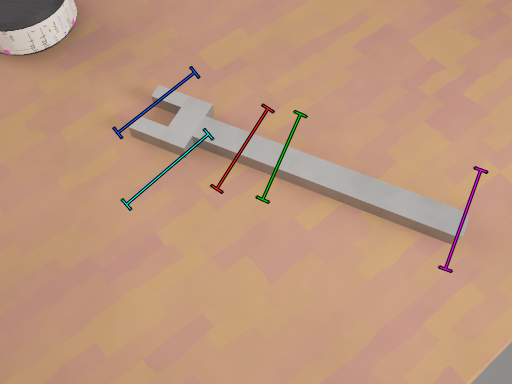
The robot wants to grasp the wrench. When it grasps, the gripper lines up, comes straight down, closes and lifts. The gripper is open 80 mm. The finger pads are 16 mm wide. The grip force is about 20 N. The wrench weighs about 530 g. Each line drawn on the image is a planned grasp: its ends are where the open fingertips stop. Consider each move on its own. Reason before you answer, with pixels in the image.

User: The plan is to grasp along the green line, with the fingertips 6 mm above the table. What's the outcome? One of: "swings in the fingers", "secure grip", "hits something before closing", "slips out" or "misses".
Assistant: Open fingertips: [262, 199] and [300, 114]
Way in: clear.
The fingers overlap it by 6 mm from their tips.
Width at the pads: 20 mm
Once gripped, the pads press on it head-on.
Weight: about 530 g
Center of mass: [278, 160], 1 mm horizontally from the middle of where it's gripped
The pads can hold that.
Answer: secure grip

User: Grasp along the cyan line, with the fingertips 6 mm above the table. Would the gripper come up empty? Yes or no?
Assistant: Open fingertips: [126, 204] and [208, 134]
Way in: a finger hits the wrench at [216, 135].
Answer: Yes

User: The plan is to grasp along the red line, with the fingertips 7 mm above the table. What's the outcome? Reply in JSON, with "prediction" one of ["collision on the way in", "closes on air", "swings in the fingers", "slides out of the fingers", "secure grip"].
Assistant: Open fingertips: [216, 188] and [267, 108]
Way in: clear.
The fingers overlap it by 5 mm from their tips.
Width at the pads: 20 mm
Once gripped, the pads press on it head-on.
Weight: about 530 g
Center of mass: [278, 160], 27 mm horizontally from the middle of where it's gripped
The pads can hold that.
Answer: {"prediction": "secure grip"}
